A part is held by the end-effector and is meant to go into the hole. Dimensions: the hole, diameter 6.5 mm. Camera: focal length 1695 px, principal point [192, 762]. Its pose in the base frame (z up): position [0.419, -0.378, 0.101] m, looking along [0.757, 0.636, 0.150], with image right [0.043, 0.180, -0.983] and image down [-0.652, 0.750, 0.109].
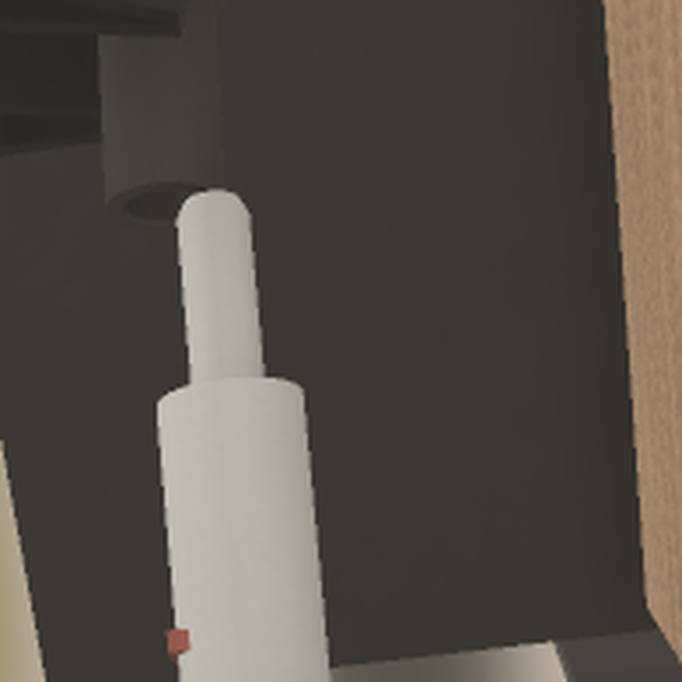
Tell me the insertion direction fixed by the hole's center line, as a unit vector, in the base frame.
[0.71, -0.70, -0.05]

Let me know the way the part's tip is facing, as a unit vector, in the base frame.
[0.71, -0.71, -0.01]

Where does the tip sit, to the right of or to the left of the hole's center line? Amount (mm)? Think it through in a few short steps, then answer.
Tip at [211, 203], hole at [165, 207]
Gap along the axis ≈ 1.6 mm
Pushed straight in, it lands at [210, 183]
Its miss has a component of 46.2 px right
Scale that way ≈ 12.44 px/mm
Offset = 46.2 / 12.44 = 3.7 mm
So: Right, 3.7 mm

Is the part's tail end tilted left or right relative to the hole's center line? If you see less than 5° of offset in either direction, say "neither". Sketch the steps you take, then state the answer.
Tip at [211, 203]
30 mm back along its center line: [245, 576]
If it were straight, that would be at [230, 577]
The difference has a component of 14.9 px right
At about 12.9 px/mm, that's 14.9 / 12.9 = 1.2 mm
Its tail end leans asin(1.2 / 30) = 2° that way, so its tip points left
So: neither

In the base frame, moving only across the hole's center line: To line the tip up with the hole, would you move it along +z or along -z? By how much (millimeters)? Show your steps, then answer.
Move right ≈ -3.7 mm, along [0.06, 0.13, -0.99]
Move to the far side ≈ 4.2 mm, along [0.70, 0.70, 0.14]
z: -3.7 × -0.99 + 4.2 × 0.14 = 4.3 mm
So: +z, 4.3 mm

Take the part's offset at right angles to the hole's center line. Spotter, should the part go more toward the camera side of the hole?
No

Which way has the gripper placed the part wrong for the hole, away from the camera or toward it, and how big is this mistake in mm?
Toward the camera, 4.2 mm.

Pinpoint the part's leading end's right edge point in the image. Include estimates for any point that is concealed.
[239, 200]

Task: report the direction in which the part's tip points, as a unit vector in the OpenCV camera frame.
[-0.09, -0.99, 0.08]
